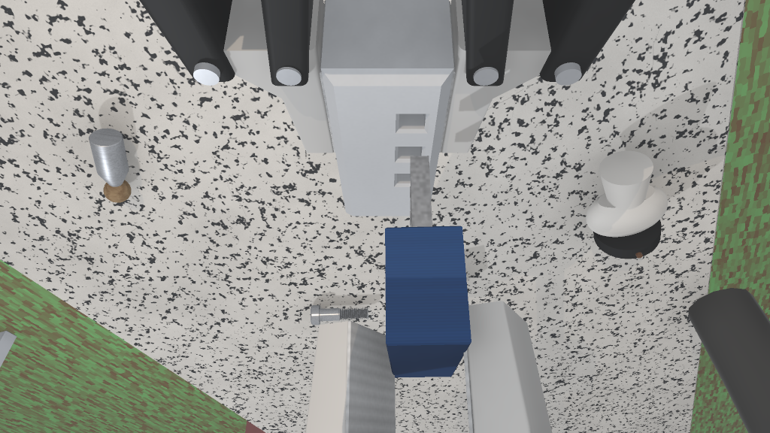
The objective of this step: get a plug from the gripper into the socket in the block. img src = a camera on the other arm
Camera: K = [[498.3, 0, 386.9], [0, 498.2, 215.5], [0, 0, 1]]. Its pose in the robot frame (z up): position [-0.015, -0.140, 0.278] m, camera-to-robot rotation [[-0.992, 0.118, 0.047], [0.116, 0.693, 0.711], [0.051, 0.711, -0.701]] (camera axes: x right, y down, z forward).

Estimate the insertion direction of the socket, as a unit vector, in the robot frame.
[-0.09, -0.32, -0.94]
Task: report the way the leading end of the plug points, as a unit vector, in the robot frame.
[-0.08, -0.32, -0.94]
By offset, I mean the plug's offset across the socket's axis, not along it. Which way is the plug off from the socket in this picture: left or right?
right
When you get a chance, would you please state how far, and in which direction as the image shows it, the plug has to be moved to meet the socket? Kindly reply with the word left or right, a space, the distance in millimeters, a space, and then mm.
left 1.6 mm
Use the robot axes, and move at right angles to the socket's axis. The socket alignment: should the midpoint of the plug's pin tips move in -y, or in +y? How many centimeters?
+y, 0.23 cm
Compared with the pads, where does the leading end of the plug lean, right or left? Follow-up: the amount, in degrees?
0.0°
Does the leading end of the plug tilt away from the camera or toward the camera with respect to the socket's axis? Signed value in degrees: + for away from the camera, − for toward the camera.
-0.1
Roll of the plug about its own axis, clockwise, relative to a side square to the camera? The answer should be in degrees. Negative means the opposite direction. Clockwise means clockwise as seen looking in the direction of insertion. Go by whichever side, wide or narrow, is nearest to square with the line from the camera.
2.1
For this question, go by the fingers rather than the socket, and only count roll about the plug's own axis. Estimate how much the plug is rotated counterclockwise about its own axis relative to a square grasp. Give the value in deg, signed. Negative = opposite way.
-24.5
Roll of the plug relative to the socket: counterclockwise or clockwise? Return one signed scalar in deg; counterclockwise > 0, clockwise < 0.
2.2
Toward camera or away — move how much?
2.5 mm away from the camera.
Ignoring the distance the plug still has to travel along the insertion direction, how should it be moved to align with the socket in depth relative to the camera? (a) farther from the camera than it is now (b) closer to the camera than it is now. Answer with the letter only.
a
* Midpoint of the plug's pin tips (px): (418, 190)
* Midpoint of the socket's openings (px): (409, 154)
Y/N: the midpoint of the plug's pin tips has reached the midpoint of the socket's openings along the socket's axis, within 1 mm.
No
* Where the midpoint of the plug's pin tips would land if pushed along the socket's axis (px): (416, 148)
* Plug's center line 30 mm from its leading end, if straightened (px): (422, 328)
